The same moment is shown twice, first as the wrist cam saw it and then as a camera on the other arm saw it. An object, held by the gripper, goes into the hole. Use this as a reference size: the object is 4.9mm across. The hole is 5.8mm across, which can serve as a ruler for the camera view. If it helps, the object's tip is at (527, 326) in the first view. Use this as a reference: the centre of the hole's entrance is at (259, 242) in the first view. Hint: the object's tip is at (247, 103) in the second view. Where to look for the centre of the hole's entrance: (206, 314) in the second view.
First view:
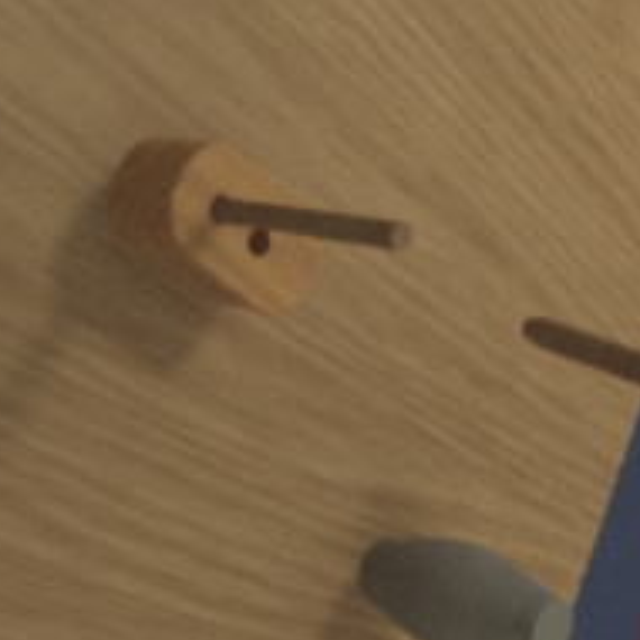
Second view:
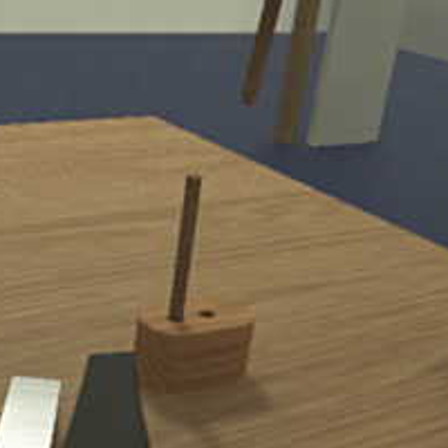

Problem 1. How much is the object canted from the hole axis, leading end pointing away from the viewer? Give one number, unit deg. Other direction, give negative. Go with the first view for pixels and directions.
2
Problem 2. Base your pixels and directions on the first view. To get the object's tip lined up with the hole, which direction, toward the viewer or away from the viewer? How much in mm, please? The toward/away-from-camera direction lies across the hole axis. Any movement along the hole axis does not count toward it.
away, 4.2 mm
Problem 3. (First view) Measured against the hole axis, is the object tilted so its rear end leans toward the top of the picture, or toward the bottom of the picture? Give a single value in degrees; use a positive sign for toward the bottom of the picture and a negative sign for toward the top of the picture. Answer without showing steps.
7
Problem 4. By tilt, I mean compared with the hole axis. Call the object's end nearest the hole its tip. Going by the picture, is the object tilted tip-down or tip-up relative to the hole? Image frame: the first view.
tip-up
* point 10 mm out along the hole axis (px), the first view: (291, 248)
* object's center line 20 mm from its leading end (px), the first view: (629, 363)
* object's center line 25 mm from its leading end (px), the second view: (269, 17)
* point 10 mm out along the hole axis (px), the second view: (210, 286)
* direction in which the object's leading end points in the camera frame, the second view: [-0.15, 0.83, 0.53]
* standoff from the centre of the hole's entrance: 72.2 mm
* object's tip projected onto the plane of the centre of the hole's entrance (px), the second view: (213, 323)
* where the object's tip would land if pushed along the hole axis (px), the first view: (237, 269)
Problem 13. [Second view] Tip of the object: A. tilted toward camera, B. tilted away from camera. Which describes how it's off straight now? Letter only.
B
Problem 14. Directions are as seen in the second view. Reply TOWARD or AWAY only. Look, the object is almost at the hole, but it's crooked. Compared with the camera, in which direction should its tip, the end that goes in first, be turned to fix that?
TOWARD
